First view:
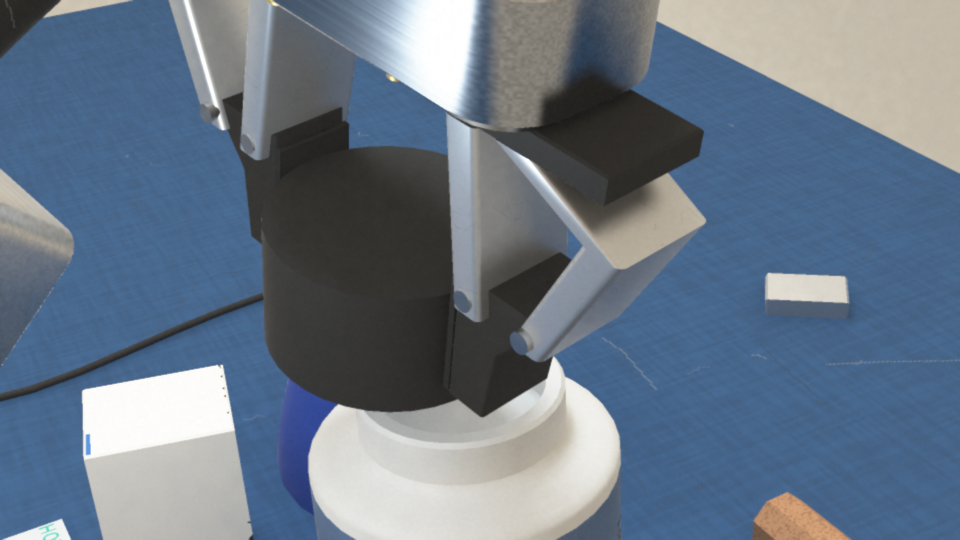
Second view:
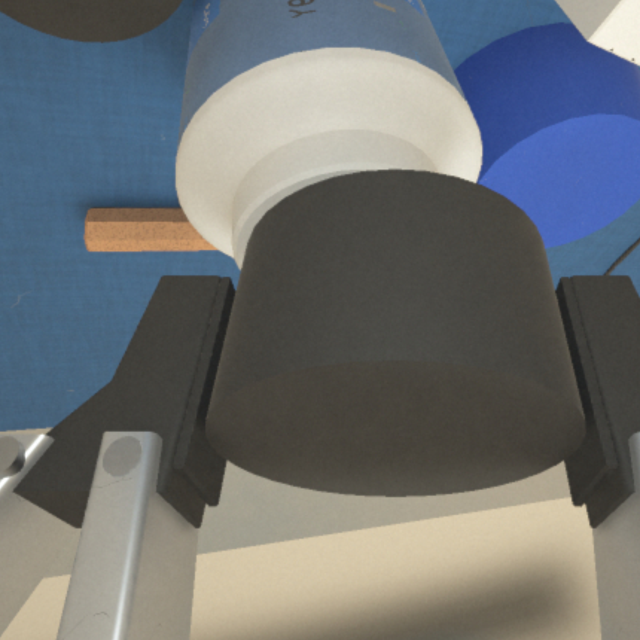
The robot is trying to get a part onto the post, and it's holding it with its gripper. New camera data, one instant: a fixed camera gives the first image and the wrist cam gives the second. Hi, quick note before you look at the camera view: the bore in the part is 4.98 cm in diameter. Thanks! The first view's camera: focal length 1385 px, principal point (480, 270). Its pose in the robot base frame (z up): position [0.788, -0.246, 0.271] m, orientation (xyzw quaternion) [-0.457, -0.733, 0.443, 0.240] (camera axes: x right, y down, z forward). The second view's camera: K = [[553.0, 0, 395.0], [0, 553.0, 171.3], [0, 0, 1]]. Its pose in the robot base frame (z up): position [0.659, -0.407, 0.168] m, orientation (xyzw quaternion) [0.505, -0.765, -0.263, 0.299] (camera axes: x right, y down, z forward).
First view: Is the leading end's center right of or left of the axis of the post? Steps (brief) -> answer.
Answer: Leading end at (387, 327), post at (459, 381)
Gap along the axis ≈ 17.2 mm
Pushed straight on, it lands at (394, 393)
Its miss has a component of 65.5 px left
Scale that way ≈ 4.45 px/mm
Offset = 65.5 / 4.45 = 14.7 mm
Answer: Left
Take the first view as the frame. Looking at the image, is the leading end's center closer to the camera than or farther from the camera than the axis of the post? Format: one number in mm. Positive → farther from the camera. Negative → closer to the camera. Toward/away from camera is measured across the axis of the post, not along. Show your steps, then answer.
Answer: The first view: leading end at (387, 327), post at (459, 381)
The second view: leading end at (395, 271), post at (346, 244)
Let g be the gap along the axis, d the offset away from the first view's camera, and s the offset to the right in the first view
s ≈ -14.7 mm
In the first view it looks 12.8 mm out along the axis: 0.83 g + 0.56 d + 0.02 s = 12.8
In the second view it looks 7.9 mm across the axis (right is positive): 0.76 d - 0.66 s = 7.9
Solving: g = 17.4 mm, d = -2.4 mm
Answer: -2.4
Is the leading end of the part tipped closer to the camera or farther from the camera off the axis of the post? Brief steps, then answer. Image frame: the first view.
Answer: Leading end at (387, 327)
20 mm back along its center line: (391, 255)
If it were straight, that would be at (379, 247)
The difference has a component of 7.0 px closer to the camera
At about 2.27 px/mm, that's 7.0 / 2.27 = 3.1 mm
Its back end leans asin(3.1 / 20) = 9° that way, so its leading end points farther from the camera
Answer: Farther
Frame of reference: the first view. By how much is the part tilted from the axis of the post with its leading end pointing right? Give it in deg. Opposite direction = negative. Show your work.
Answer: Leading end at (387, 327)
20 mm back along its center line: (391, 255)
If it were straight, that would be at (379, 247)
The difference has a component of 11.0 px right
At about 4.78 px/mm, that's 11.0 / 4.78 = 2.3 mm
Its back end leans asin(2.3 / 20) = 7° that way, so its leading end points left
Answer: -7
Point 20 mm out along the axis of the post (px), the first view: (453, 305)
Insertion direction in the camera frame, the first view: [0.05, 0.87, 0.49]
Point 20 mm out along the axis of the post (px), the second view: (360, 327)
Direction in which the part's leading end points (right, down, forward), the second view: [0.00, -0.71, 0.70]
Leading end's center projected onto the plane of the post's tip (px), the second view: (379, 200)
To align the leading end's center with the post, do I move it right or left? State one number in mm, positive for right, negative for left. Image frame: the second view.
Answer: -8.5
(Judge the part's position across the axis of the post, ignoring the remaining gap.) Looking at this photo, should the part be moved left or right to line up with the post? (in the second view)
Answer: It should be moved left.
